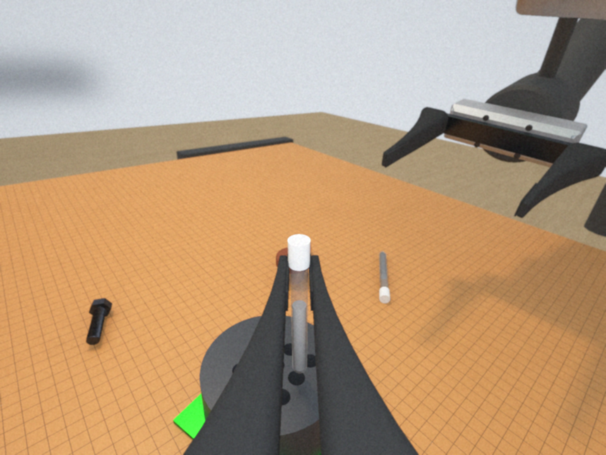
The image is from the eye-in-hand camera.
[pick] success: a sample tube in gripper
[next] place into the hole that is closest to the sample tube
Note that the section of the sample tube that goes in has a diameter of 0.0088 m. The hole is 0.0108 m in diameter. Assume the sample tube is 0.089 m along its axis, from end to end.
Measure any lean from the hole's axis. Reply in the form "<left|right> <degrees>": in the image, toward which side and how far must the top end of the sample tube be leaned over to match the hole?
right 3

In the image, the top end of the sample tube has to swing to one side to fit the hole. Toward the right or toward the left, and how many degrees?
Toward the right, 3°

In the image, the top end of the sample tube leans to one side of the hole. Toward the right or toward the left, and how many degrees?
Toward the left, 3°

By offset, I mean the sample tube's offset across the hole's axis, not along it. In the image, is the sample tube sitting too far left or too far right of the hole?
Right

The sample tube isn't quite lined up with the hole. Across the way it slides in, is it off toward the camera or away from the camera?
toward
